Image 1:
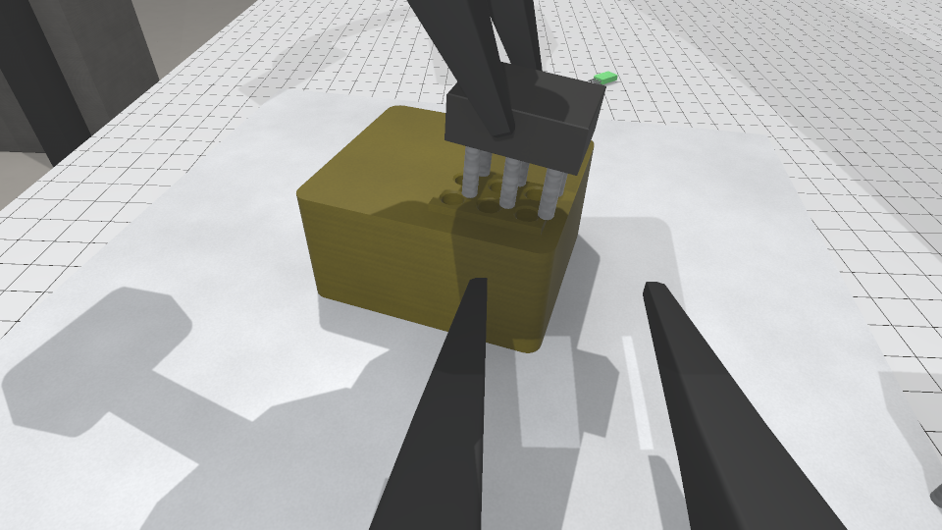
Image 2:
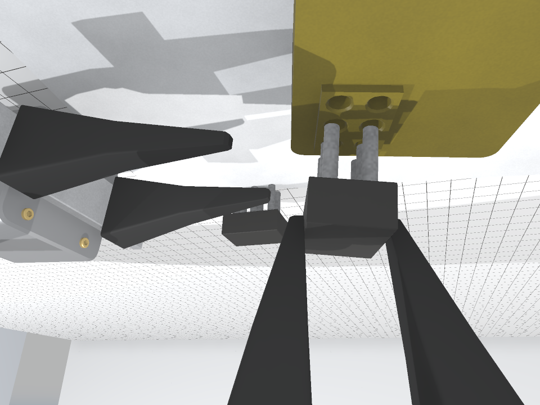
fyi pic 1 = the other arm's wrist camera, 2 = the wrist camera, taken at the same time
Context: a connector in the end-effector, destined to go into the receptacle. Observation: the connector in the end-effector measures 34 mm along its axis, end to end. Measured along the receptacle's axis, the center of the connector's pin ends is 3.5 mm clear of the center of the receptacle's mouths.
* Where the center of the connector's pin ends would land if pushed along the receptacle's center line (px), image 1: x=512, y=202
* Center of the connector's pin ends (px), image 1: x=512, y=192
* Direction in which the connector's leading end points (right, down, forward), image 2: [0.09, -0.94, 0.33]
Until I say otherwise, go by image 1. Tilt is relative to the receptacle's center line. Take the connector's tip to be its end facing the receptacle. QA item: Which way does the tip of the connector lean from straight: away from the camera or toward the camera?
The tip leans 4.2° away from the camera.
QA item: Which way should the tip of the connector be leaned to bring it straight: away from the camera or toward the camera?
The tip should be leaned 4.2° toward the camera.
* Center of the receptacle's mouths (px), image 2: x=353, y=126
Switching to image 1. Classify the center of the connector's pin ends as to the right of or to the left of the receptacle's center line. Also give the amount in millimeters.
Right, 5.4 mm
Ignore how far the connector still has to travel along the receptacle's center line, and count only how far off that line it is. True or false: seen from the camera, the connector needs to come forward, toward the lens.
False
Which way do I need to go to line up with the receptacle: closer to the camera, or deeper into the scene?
Deeper into the scene.
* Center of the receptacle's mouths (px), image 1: x=495, y=195
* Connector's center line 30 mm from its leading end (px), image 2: x=343, y=230
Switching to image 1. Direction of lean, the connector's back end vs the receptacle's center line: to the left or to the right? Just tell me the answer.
Right
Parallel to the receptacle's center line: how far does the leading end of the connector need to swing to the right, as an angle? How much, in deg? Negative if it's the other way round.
3.5
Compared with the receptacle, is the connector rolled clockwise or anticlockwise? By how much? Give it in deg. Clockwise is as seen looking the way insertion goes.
Clockwise, 0.5°
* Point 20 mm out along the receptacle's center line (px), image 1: x=498, y=137
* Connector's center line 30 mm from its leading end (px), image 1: x=527, y=103
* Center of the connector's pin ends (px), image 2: x=345, y=145
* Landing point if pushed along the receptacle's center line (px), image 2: x=345, y=136
